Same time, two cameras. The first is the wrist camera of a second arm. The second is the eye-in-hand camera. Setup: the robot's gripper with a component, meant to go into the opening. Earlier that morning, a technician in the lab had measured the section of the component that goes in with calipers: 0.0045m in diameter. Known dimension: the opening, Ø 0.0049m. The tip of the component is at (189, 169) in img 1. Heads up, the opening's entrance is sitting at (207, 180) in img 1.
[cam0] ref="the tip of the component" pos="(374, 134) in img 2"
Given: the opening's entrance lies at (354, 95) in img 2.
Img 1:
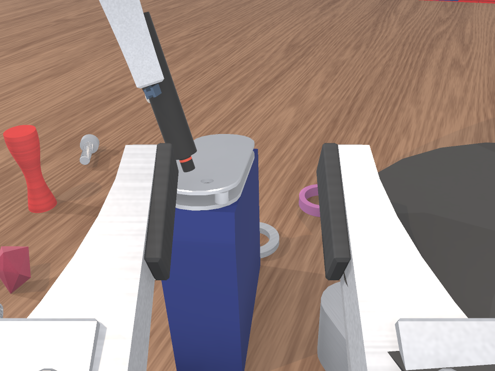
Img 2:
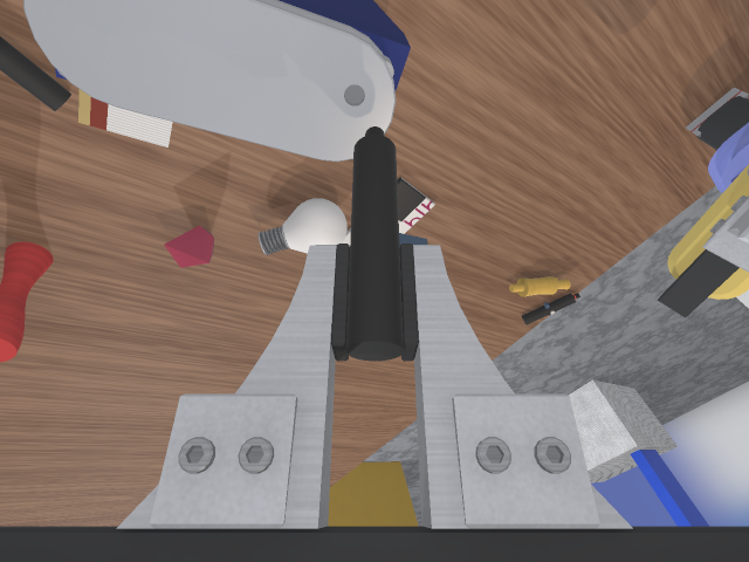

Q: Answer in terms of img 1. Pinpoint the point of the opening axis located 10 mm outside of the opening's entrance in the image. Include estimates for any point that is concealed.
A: (206, 155)

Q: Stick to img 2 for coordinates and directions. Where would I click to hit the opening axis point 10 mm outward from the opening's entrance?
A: (356, 112)

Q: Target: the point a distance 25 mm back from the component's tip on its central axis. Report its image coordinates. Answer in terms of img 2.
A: (374, 217)

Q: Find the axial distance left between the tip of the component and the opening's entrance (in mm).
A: 6

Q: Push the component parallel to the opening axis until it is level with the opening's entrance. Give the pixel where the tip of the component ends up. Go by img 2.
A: (372, 122)

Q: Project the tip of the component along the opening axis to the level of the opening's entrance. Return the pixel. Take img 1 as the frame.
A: (190, 186)

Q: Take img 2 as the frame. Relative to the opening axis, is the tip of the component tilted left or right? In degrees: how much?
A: 6° right

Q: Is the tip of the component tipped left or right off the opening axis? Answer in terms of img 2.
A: Right

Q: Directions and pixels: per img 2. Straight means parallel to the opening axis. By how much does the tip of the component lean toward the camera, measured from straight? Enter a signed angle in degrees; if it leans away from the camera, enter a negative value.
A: 15°

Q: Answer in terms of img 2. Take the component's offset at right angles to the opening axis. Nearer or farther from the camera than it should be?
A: farther

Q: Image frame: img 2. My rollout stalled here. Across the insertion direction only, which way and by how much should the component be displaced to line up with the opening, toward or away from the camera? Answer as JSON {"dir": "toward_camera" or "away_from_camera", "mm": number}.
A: {"dir": "toward_camera", "mm": 7}

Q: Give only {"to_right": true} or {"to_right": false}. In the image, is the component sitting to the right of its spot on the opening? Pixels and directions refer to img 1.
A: {"to_right": false}

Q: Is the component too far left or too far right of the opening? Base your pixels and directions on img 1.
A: left
